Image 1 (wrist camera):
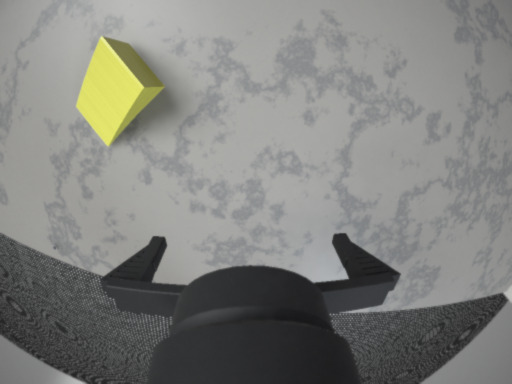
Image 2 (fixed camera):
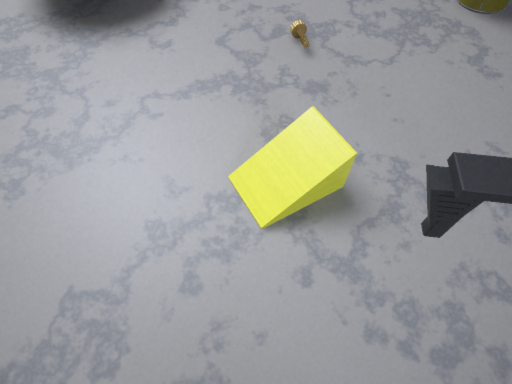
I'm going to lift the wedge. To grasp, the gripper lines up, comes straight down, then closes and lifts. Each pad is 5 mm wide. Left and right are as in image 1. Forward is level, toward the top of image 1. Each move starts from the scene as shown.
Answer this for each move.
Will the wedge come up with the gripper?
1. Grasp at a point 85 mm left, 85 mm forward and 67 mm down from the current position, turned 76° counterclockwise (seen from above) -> No
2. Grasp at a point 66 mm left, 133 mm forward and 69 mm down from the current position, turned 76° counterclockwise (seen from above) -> No
